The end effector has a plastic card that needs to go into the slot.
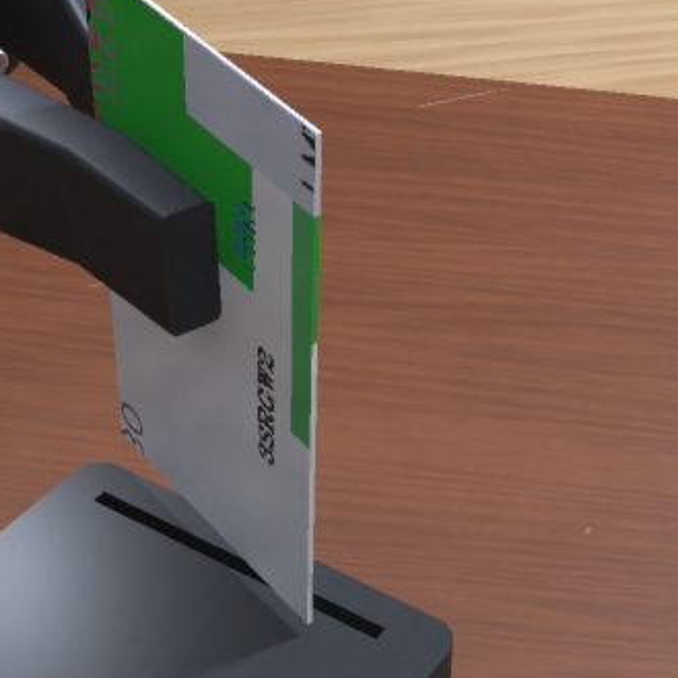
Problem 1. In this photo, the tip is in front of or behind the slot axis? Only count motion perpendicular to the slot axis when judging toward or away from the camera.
Behind

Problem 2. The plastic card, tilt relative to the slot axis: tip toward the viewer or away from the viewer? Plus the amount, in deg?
Away, 1°

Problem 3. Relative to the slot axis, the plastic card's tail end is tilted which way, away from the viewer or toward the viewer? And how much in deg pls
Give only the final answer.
Toward, 1°

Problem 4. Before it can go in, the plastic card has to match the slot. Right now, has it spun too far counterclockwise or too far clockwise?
clockwise

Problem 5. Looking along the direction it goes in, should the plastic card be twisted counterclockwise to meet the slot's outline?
Yes.

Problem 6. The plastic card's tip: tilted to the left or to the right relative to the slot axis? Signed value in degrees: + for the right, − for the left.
-1
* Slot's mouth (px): (234, 562)
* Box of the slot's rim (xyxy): [93, 491, 385, 639]
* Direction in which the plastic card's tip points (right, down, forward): [-0.09, 0.72, 0.69]
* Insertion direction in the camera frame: [-0.07, 0.73, 0.68]
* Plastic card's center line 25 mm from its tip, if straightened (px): (203, 403)
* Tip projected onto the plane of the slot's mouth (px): (212, 534)
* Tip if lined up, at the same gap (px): (234, 551)
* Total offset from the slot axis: 7.6 mm
